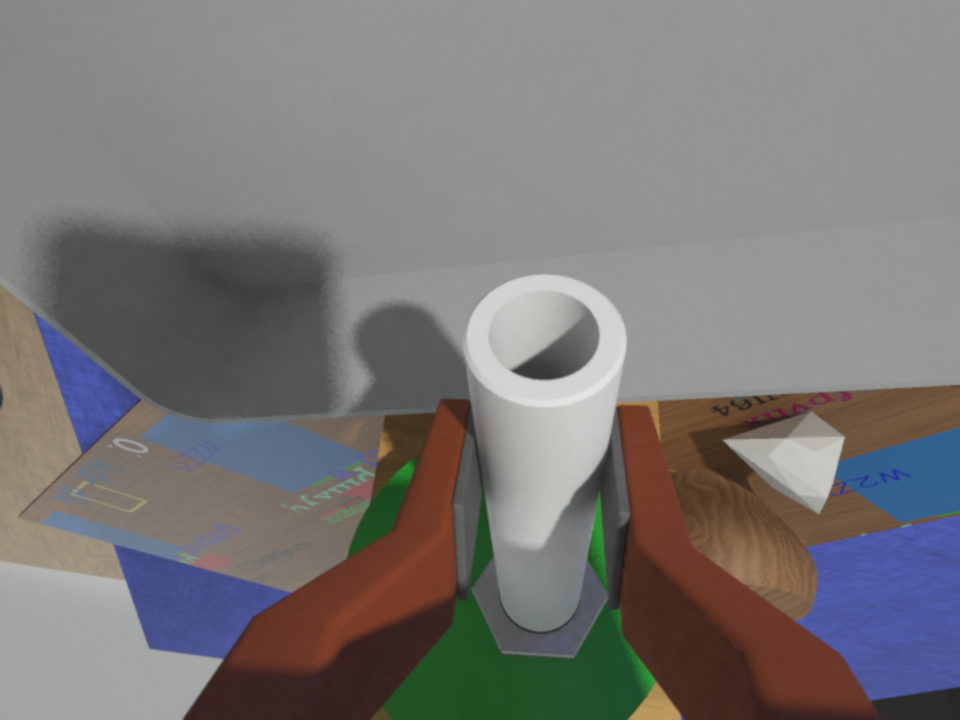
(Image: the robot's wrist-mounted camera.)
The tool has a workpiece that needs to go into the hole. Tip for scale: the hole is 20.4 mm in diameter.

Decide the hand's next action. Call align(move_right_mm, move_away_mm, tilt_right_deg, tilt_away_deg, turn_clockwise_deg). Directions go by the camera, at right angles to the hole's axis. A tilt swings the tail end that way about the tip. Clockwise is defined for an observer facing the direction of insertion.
align(-0.1, -0.1, 0, 0, 0)
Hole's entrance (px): (539, 591)
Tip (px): (539, 589)
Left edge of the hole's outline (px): (498, 590)
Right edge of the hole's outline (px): (580, 593)
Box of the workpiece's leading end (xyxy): [499, 550, 579, 631]
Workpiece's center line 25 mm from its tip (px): (540, 557)
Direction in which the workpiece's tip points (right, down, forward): [0.07, 0.56, 0.83]
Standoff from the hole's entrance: 1 mm
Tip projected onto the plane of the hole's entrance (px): (539, 591)
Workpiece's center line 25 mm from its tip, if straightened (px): (540, 557)
